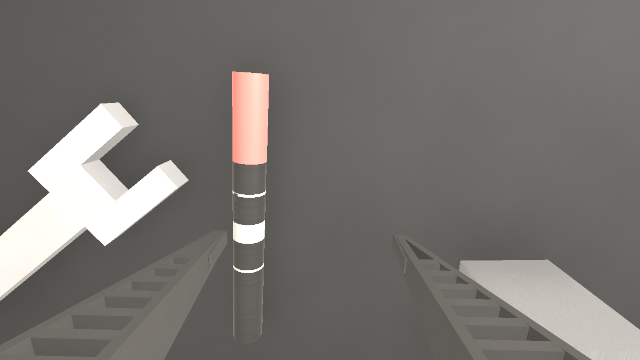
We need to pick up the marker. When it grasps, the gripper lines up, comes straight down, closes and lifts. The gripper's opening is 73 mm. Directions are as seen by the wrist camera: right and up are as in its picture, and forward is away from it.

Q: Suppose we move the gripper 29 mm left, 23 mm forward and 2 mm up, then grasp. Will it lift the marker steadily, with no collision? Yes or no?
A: Yes

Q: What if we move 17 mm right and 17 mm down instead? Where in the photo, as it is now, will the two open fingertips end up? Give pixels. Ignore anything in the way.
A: (266, 276) and (432, 280)
